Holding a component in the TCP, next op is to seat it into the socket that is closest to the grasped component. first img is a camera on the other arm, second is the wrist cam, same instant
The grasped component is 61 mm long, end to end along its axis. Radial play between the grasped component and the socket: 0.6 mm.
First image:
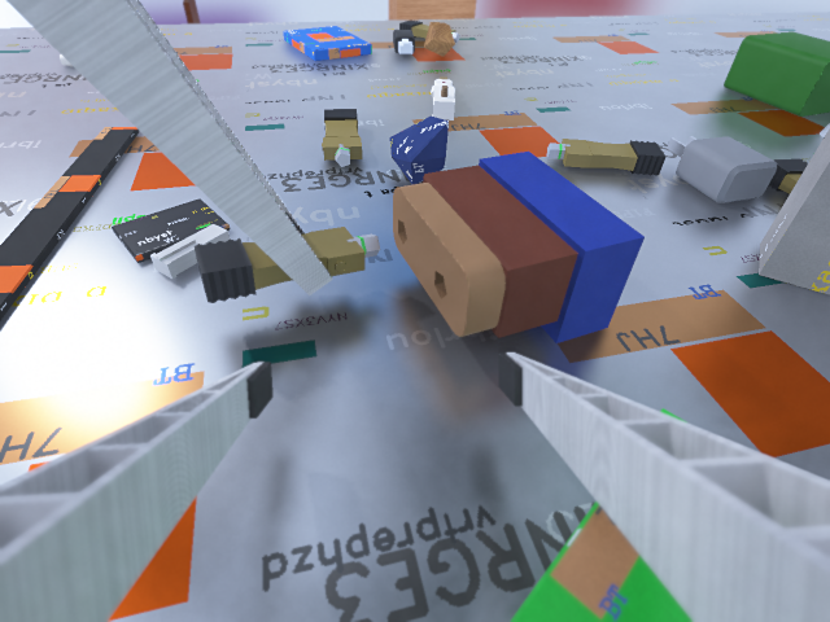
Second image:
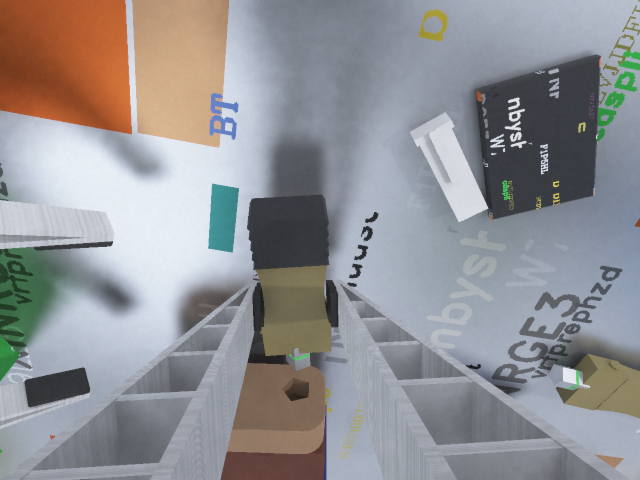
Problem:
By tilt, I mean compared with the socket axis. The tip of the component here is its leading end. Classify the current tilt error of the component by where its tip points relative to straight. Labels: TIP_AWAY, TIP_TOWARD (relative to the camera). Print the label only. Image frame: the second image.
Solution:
TIP_AWAY
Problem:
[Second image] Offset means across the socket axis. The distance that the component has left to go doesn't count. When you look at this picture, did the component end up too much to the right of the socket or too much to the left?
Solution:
right
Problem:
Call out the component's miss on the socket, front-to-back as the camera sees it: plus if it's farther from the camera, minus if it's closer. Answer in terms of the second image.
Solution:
+3.6 mm
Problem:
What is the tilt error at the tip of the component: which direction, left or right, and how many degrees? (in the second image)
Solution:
Right, 4°
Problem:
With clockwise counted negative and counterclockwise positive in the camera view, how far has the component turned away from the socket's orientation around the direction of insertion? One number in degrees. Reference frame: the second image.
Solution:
+5°
